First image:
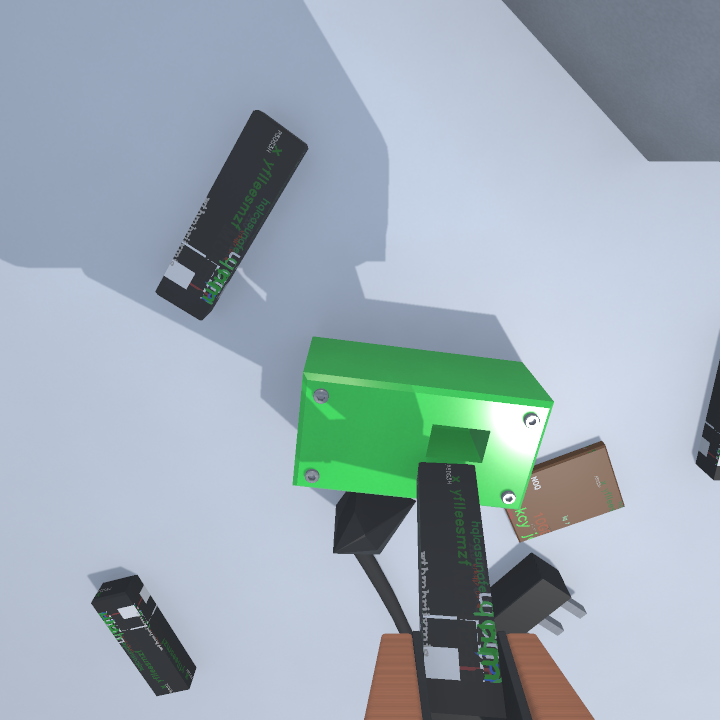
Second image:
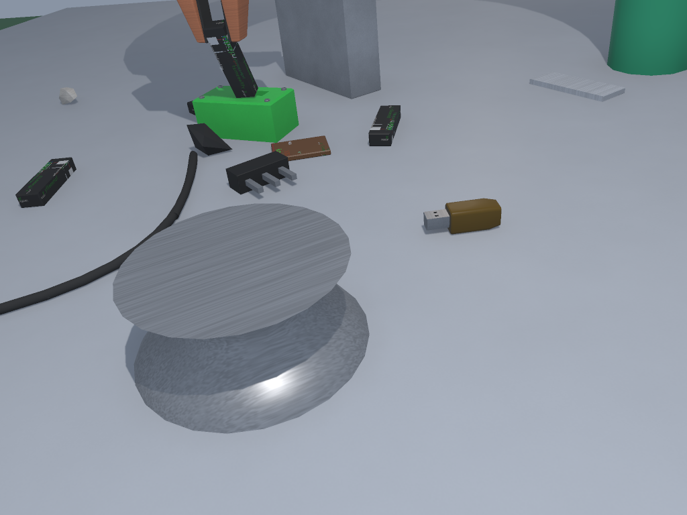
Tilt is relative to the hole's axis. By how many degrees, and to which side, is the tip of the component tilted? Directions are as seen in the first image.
10° to the right
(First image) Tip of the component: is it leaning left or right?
Right.
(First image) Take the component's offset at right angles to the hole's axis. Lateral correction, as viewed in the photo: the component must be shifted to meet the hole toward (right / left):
Right
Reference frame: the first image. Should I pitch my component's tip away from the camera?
Yes.
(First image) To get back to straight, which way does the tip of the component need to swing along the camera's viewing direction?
Away from the camera
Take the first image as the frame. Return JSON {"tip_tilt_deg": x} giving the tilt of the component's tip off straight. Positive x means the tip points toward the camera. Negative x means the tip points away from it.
{"tip_tilt_deg": 19}
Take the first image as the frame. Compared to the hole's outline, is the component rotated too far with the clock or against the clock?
against
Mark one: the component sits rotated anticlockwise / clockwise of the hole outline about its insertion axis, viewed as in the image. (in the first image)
anticlockwise
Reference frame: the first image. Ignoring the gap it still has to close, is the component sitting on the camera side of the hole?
No
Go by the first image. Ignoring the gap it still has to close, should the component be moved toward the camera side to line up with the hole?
Yes
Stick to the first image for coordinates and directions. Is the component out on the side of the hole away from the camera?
Yes
